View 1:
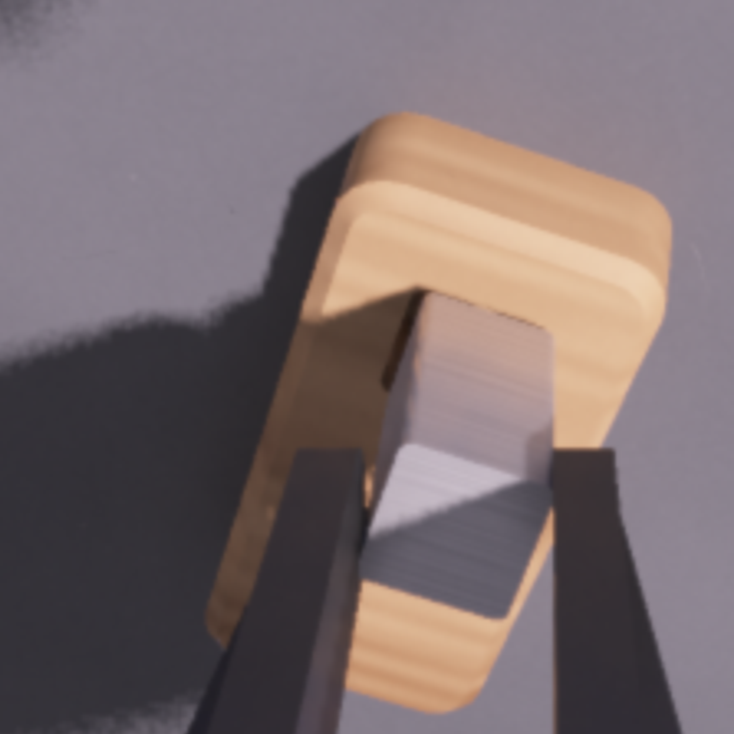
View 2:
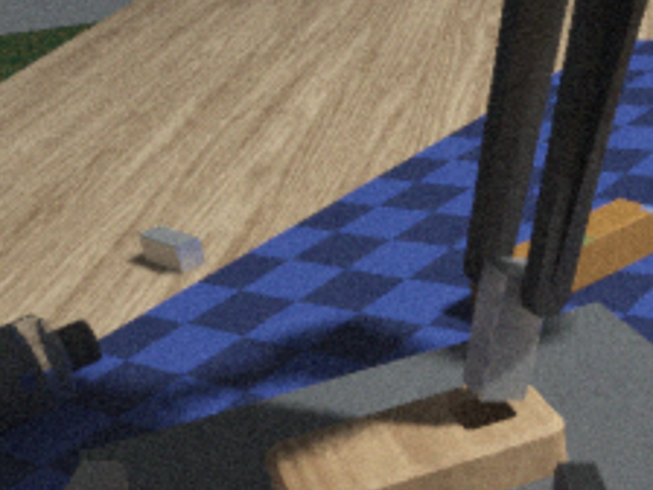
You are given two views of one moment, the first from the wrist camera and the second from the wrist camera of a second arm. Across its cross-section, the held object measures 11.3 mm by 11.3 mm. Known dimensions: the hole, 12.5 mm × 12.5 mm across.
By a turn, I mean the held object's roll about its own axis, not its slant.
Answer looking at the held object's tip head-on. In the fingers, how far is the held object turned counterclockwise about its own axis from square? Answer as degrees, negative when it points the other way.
20

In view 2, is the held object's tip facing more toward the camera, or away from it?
Away

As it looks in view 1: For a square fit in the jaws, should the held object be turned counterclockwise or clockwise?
Counterclockwise
